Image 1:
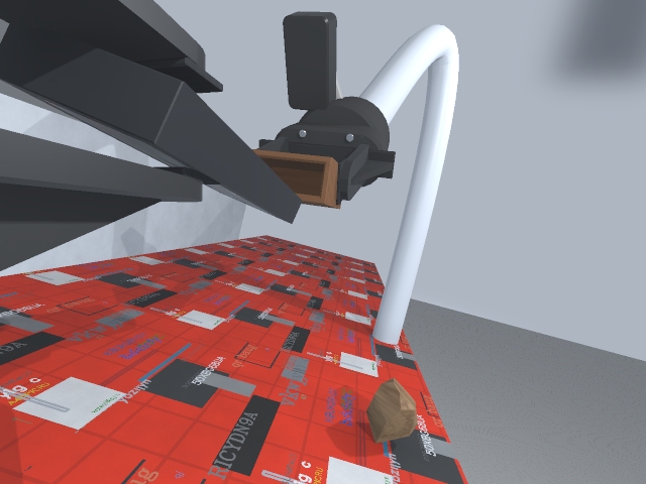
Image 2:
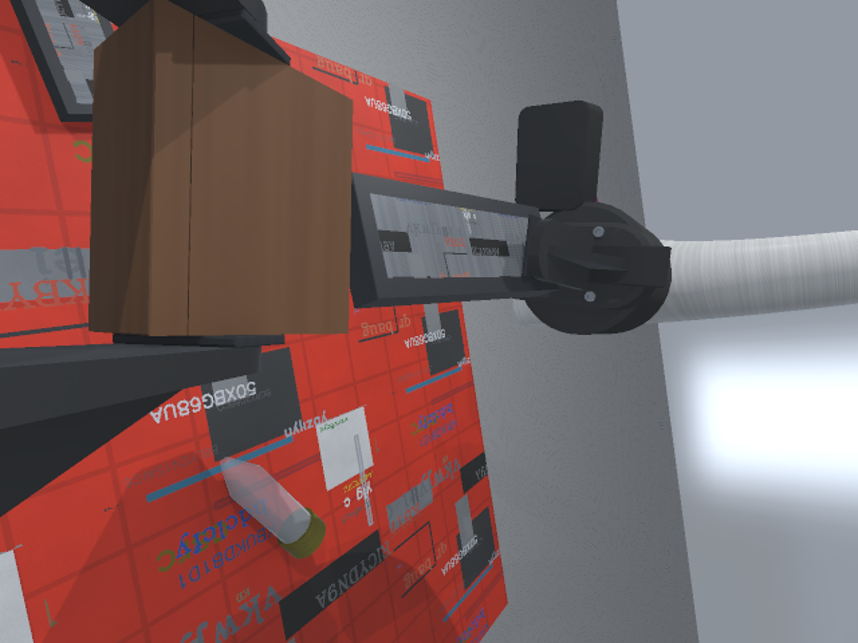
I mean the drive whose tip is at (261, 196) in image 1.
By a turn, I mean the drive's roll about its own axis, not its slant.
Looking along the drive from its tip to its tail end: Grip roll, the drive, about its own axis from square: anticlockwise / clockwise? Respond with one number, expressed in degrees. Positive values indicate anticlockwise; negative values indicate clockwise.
21
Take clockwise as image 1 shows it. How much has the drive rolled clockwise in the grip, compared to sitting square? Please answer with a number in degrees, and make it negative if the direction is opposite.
21
